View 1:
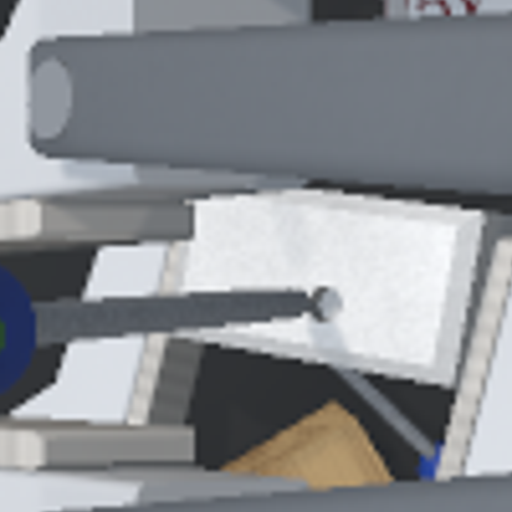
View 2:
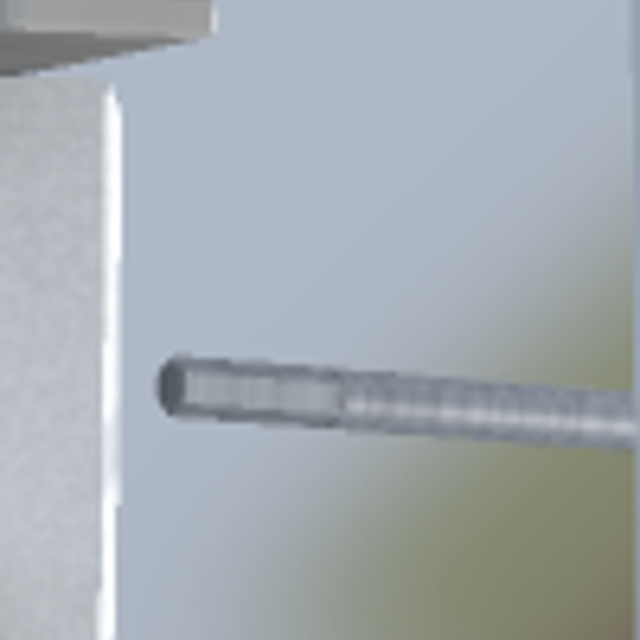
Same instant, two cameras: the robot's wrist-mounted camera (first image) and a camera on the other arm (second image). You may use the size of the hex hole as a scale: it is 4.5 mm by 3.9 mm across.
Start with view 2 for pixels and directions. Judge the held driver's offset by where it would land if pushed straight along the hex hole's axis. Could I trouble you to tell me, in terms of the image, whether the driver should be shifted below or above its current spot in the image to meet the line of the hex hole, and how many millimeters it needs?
Below, 1 mm

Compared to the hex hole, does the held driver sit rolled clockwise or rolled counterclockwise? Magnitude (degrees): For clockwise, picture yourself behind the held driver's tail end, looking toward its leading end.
Unclear from this view: probably between 21° clockwise and 17° counterclockwise. A closer look or another angle would help.
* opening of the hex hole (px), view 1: [324, 304]
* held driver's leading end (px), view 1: [294, 303]
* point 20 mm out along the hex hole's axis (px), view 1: [256, 303]
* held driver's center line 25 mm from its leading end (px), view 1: [220, 309]
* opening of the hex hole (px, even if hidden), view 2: [77, 407]
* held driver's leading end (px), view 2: [168, 386]
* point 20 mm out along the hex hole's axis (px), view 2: [390, 406]
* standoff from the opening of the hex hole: 6 mm
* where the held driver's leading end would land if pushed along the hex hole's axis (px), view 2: [78, 386]
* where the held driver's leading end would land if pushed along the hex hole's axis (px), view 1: [313, 303]

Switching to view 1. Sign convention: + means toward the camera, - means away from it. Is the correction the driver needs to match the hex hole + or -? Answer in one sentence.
The correction is +.

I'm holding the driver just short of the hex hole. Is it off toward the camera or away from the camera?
It's off away from the camera.
